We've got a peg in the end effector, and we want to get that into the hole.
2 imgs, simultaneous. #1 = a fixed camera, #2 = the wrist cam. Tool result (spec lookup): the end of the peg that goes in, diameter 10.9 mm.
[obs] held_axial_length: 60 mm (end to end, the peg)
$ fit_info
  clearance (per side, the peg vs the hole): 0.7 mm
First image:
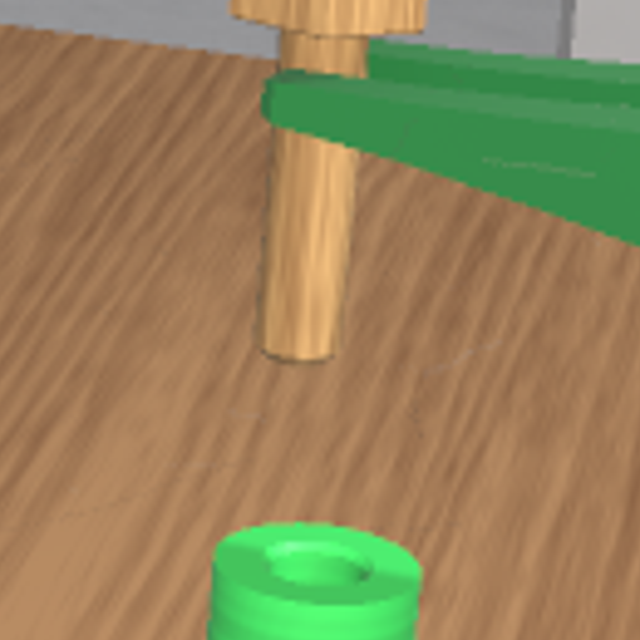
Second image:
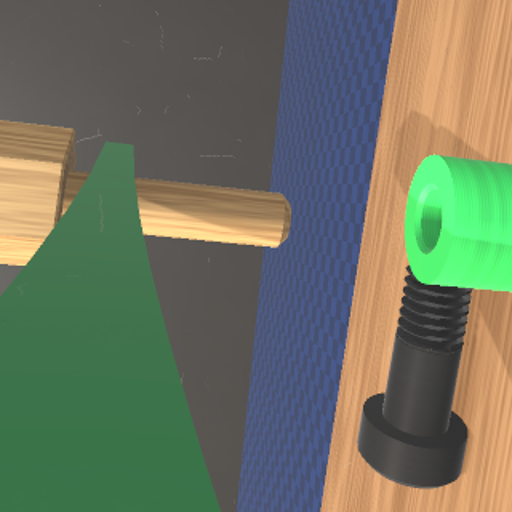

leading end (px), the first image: [296, 356]
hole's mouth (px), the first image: [317, 563]
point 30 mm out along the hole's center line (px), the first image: [337, 333]
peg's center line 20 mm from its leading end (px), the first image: [309, 199]
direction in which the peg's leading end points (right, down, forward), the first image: [-0.08, 0.98, 0.16]
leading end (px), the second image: [286, 221]
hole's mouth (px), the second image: [428, 218]
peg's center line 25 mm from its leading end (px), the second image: [163, 208]
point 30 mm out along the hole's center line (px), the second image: [283, 202]
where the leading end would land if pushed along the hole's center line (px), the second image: [417, 234]
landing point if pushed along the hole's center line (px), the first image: [277, 571]
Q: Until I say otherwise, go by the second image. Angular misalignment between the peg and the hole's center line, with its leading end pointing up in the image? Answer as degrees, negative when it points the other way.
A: 0
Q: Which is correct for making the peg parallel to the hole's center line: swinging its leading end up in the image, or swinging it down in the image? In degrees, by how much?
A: 0°
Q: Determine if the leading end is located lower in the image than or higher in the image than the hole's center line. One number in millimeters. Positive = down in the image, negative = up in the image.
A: 3.5
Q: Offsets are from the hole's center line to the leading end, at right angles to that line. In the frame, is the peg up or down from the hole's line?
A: It's down from the line in the frame.
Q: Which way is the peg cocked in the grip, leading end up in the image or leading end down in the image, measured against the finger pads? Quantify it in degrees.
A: 0°
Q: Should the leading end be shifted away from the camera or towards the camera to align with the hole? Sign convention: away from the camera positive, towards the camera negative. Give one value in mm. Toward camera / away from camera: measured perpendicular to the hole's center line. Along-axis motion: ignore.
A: -5.1
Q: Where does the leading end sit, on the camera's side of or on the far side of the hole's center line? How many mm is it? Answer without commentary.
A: 5.1 mm to the far side
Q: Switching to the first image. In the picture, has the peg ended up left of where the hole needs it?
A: Yes
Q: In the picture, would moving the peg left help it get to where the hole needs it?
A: No
